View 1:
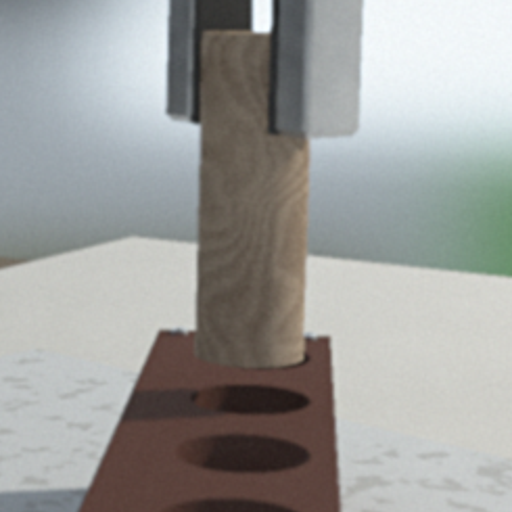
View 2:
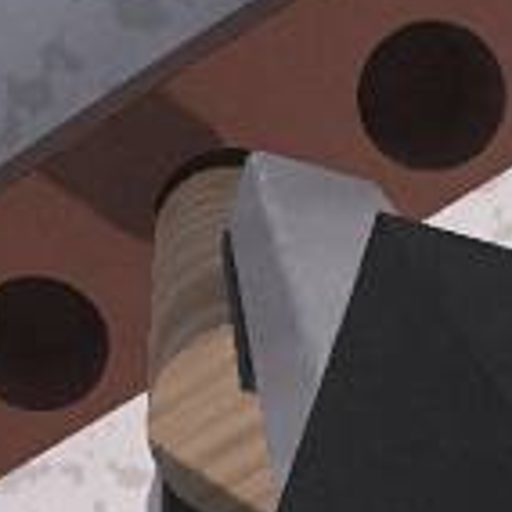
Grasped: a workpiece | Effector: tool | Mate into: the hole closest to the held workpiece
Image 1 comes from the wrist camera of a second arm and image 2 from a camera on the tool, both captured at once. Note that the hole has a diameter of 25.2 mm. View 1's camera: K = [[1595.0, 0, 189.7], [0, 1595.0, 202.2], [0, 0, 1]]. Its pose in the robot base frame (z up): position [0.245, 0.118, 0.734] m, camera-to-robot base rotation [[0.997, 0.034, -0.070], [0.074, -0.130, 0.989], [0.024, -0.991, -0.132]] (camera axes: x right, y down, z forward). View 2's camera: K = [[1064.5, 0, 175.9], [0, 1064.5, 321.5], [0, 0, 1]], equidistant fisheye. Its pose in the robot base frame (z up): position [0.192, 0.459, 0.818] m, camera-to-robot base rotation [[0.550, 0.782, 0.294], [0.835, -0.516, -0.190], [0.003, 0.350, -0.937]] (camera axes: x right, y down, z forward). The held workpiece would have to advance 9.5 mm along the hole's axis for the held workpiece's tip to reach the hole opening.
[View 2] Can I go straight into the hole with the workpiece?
Yes. It's lined up and straight, so push it straight in.
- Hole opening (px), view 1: [250, 399]
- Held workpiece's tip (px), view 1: [248, 355]
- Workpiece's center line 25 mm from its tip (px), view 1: [252, 235]
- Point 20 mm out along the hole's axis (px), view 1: [253, 304]
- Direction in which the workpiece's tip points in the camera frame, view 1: [-0.02, 0.99, 0.13]
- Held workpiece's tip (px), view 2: [227, 238]
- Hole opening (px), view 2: [230, 222]
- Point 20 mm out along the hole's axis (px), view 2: [237, 258]
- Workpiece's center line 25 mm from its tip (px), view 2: [237, 289]
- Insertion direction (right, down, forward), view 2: [0.00, -0.35, 0.94]
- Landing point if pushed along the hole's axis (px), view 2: [224, 222]
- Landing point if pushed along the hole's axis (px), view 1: [247, 399]
